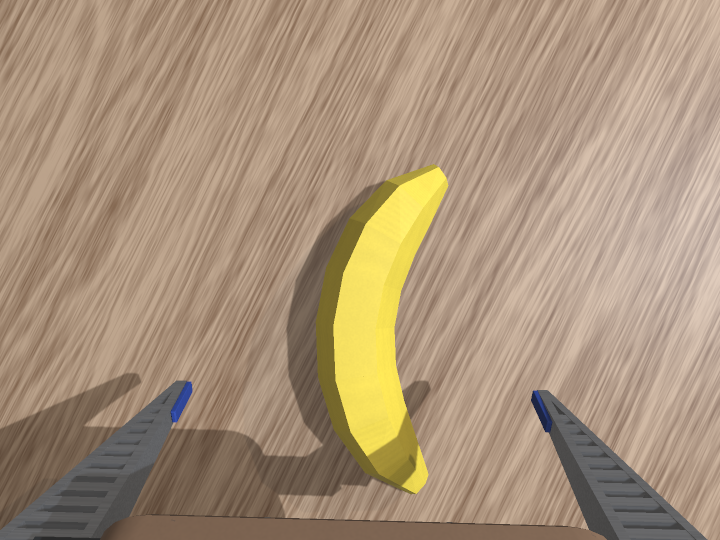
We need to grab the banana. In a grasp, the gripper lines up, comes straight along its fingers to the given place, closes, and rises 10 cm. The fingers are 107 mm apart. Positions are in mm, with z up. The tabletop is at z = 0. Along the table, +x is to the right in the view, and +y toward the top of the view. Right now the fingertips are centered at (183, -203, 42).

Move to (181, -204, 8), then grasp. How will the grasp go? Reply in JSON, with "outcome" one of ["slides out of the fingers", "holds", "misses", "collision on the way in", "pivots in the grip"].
{"outcome": "holds"}
